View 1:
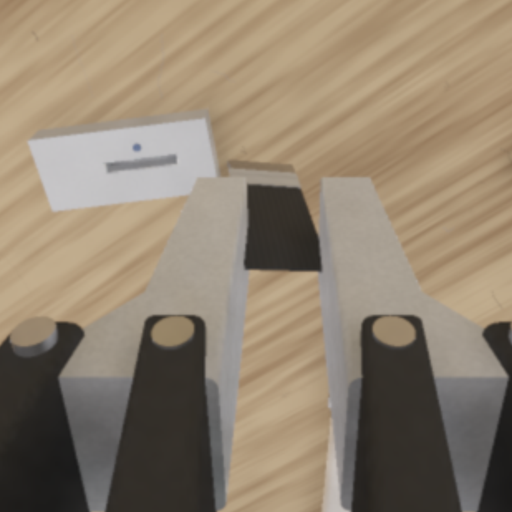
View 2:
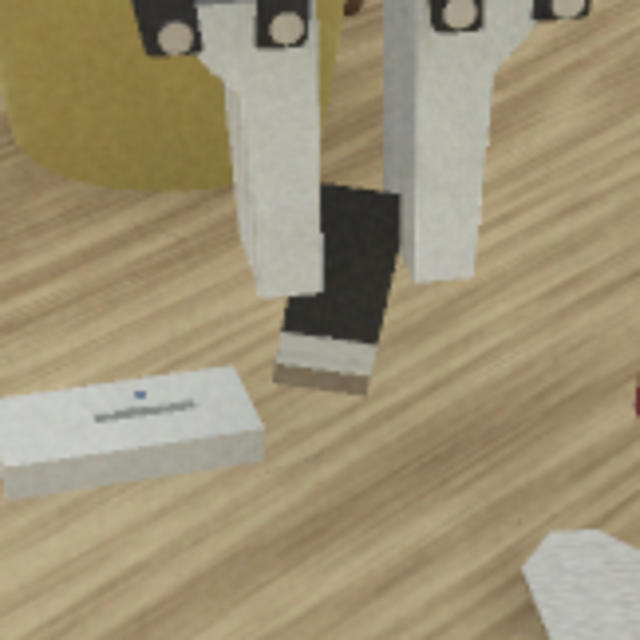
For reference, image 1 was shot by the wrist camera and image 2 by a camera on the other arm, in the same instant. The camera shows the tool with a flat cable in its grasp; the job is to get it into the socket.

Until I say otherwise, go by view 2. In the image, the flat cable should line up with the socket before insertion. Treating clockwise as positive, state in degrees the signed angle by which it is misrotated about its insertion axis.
+16.9°
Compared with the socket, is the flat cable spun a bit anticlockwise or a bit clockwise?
clockwise
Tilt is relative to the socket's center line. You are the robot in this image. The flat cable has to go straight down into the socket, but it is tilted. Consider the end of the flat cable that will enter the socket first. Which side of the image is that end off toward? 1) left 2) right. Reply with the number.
1
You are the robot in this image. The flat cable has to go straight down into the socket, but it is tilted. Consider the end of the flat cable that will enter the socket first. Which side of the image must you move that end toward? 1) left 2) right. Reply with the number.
2
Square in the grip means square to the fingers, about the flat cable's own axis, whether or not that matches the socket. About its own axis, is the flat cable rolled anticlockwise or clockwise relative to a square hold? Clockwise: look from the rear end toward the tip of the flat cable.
Clockwise
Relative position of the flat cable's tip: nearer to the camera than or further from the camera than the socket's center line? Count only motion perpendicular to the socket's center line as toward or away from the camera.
Further
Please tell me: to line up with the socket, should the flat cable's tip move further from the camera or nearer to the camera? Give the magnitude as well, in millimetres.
4 mm nearer
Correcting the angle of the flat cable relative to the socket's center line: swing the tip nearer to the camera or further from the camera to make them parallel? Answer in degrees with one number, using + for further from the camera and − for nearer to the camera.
-2.5
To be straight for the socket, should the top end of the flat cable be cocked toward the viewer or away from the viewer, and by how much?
Away from the viewer, 2.5°
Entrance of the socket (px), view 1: (141, 163)
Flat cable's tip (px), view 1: (260, 164)
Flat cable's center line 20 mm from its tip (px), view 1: (273, 213)
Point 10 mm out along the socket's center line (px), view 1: (131, 184)
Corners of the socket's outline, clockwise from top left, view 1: (105, 163), (175, 154), (177, 164), (107, 172)
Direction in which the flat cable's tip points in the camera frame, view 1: [-0.17, -0.47, 0.87]
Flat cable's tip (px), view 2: (319, 387)
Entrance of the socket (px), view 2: (146, 410)
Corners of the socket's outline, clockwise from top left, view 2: (93, 413), (194, 398), (198, 407), (96, 421)
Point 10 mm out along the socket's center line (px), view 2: (144, 357)
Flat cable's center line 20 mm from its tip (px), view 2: (340, 284)
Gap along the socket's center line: 2 mm
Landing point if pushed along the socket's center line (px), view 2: (318, 396)
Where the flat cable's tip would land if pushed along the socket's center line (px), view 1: (260, 161)
